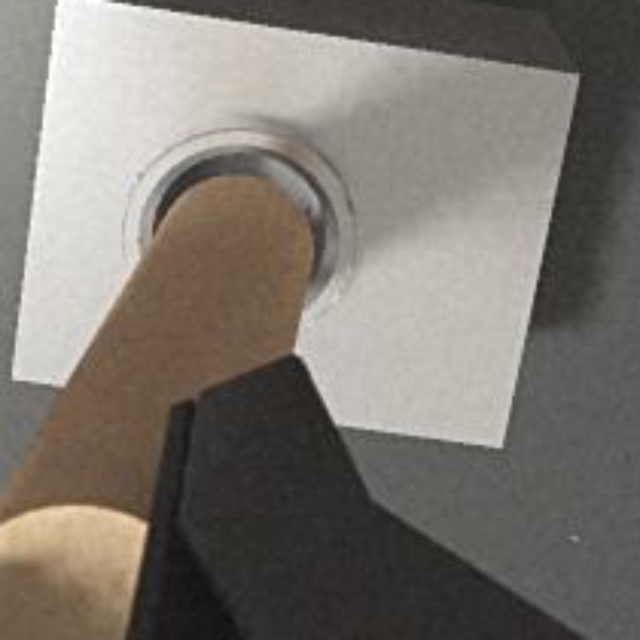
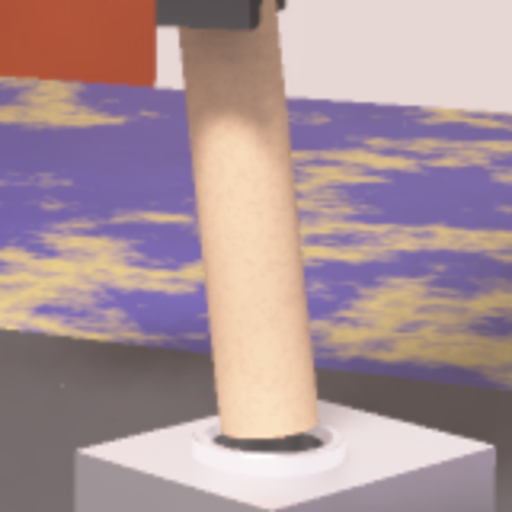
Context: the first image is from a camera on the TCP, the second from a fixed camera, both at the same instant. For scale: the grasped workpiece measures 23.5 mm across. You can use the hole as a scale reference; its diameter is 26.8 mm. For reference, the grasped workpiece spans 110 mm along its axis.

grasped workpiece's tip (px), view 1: (236, 250)
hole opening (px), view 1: (238, 240)
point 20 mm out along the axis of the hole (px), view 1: (231, 295)
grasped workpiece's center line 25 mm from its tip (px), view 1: (215, 303)
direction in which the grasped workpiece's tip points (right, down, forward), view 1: [0.04, -0.14, 0.99]
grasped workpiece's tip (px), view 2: (270, 425)
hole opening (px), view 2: (268, 435)
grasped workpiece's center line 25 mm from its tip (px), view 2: (259, 322)
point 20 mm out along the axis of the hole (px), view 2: (270, 353)
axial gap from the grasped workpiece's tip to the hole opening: 2.6 mm
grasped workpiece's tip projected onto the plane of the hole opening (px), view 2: (269, 436)
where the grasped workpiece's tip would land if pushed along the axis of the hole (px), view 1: (236, 243)

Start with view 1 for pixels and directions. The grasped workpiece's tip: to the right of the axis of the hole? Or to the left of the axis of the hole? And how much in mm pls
0.2 mm left

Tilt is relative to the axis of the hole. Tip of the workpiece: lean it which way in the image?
Left

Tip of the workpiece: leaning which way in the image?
Right

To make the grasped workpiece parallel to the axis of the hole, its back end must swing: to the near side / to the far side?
far side

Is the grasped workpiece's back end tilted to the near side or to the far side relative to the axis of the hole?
near side

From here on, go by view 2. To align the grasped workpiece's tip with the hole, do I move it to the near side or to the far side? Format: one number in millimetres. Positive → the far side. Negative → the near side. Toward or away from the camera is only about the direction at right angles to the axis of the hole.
0.6
